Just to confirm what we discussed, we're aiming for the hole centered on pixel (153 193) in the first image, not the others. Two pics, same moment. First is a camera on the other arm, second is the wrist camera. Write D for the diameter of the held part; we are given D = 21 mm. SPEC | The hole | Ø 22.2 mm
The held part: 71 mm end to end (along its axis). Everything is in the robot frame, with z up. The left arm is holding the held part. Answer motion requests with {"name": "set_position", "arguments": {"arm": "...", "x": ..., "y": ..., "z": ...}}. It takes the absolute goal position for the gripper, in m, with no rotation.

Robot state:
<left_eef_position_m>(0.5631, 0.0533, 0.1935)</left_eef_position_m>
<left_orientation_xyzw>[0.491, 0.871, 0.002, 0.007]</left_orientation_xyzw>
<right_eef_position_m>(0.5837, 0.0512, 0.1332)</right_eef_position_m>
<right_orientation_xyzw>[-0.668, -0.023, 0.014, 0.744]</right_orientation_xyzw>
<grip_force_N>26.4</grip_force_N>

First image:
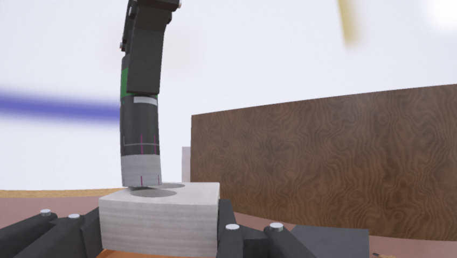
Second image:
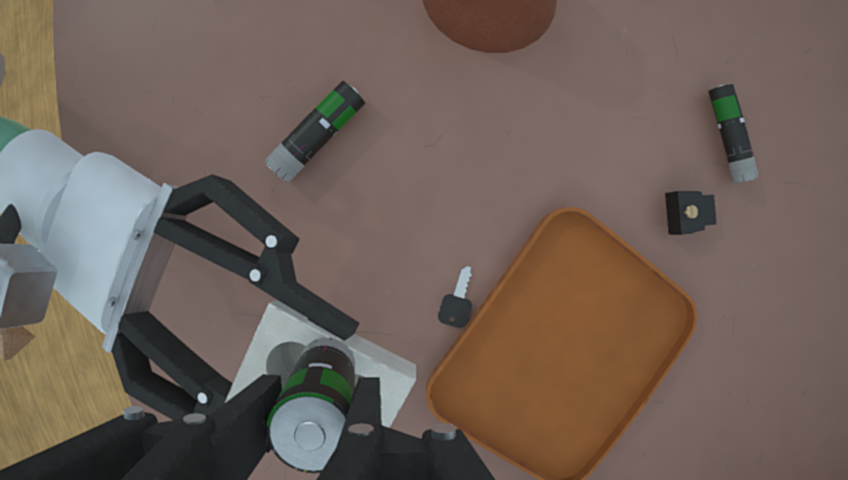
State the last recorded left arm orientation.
[0.491, 0.871, 0.002, 0.007]
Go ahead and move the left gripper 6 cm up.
{"name": "set_position", "arguments": {"arm": "left", "x": 0.5631, "y": 0.0533, "z": 0.2535}}
